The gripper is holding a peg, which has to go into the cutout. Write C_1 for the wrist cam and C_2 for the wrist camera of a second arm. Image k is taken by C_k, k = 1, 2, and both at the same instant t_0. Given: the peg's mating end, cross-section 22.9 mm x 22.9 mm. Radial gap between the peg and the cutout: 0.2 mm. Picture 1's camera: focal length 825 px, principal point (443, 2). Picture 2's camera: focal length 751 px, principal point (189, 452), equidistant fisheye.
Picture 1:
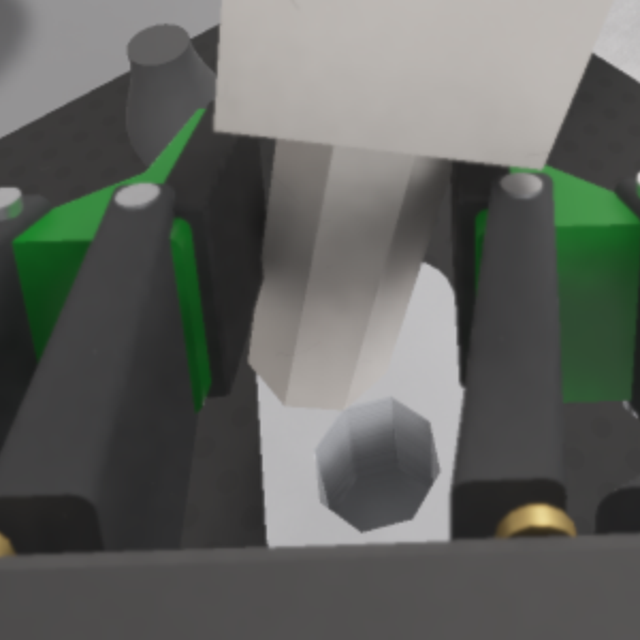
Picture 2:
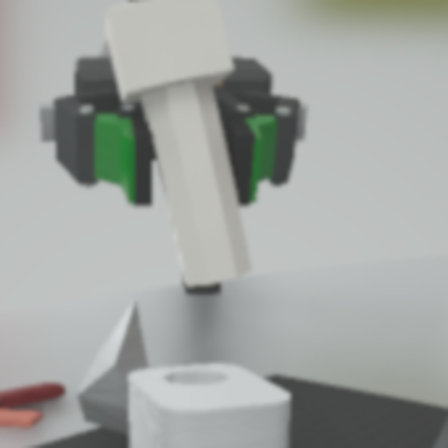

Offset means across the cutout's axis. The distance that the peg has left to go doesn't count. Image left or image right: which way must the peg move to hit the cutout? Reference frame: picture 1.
Image right
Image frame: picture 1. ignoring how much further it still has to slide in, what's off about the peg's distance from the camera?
it's too far
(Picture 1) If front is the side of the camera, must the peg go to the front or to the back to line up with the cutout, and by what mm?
To the front, 6.5 mm.
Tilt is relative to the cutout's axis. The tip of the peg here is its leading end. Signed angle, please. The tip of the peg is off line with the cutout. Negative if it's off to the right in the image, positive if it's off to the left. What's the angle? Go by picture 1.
13°
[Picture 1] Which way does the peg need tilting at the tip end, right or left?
Right
